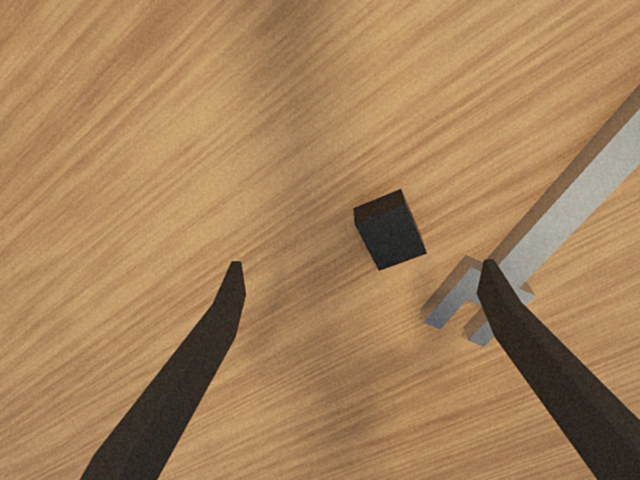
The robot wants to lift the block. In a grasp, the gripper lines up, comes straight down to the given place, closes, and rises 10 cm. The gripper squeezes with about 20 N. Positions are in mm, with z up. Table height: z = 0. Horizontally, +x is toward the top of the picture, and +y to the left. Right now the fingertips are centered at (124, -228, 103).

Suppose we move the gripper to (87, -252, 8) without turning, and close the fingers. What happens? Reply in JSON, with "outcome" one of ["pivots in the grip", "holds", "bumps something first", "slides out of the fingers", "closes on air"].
{"outcome": "holds"}

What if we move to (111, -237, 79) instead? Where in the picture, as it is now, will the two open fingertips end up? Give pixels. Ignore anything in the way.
(277, 268) and (480, 266)

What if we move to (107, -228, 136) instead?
(233, 377) and (496, 377)

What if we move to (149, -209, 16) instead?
(231, 133) and (406, 130)

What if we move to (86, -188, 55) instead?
(189, 275) and (361, 274)
